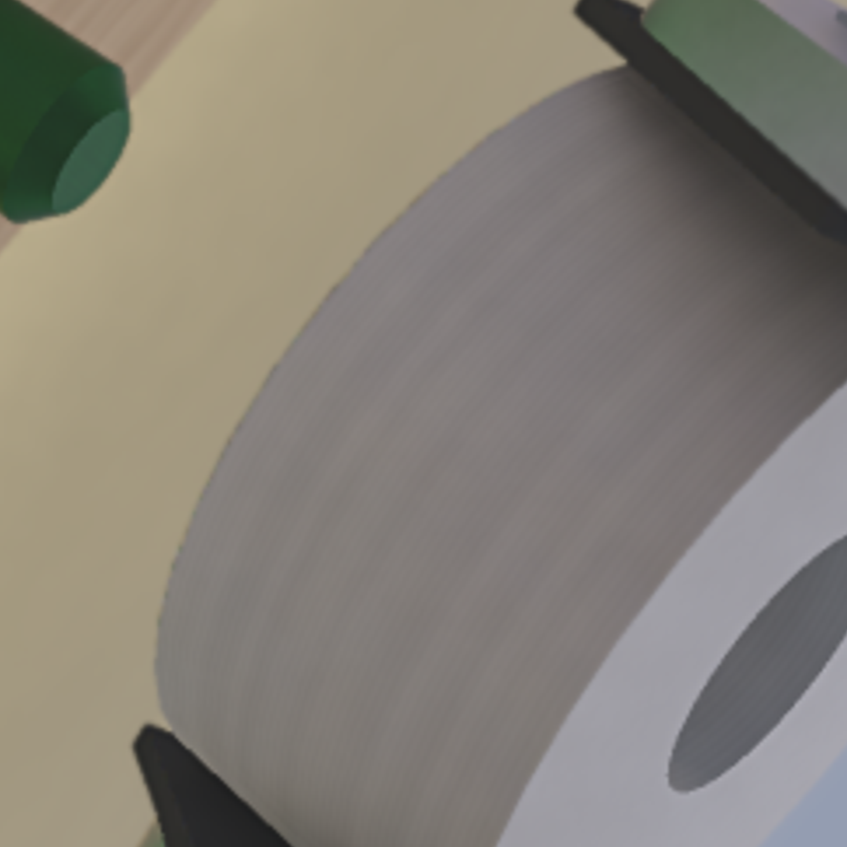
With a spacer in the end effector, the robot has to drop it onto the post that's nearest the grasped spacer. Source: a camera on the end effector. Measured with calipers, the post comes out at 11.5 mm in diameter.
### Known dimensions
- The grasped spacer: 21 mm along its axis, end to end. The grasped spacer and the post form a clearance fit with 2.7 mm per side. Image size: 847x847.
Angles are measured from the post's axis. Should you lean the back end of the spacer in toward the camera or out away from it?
away
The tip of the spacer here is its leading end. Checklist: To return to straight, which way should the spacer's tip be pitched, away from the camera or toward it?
The tip should be pitched 9° toward the camera.
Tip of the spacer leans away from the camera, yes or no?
Yes
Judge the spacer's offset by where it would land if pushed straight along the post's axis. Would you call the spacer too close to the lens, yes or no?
No
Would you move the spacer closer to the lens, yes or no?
Yes
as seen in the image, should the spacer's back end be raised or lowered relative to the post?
it should be raised.
